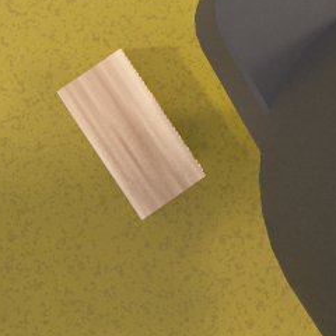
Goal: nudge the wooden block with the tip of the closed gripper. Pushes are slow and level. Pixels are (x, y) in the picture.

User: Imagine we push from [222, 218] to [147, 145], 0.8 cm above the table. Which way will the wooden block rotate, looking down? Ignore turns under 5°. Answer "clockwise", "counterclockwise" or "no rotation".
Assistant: no rotation
